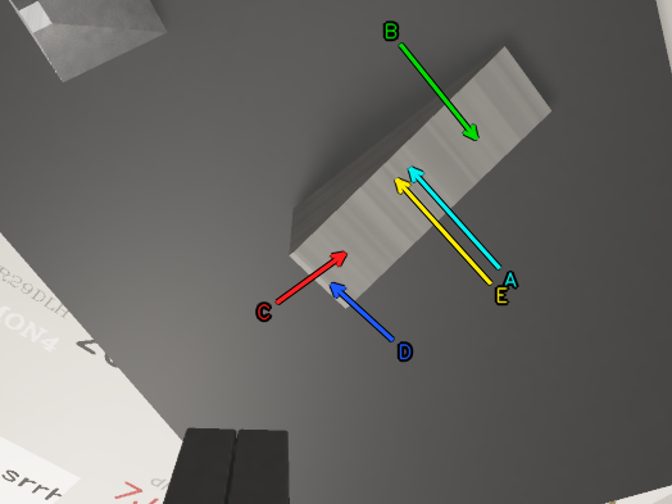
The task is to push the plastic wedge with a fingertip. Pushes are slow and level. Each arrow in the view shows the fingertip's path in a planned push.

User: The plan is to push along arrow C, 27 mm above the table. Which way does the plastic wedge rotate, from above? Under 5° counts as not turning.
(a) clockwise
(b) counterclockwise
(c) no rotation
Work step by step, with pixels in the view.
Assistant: The push goes from (277, 302) to (343, 254).
In the view, it goes mostly right.
The center of mass is at (389, 196). Projected to the push's height, it's at (394, 217).
The push's line passes through the center of mass.
Pushing right, through the center of mass, slides it with almost no turn.
Answer: c
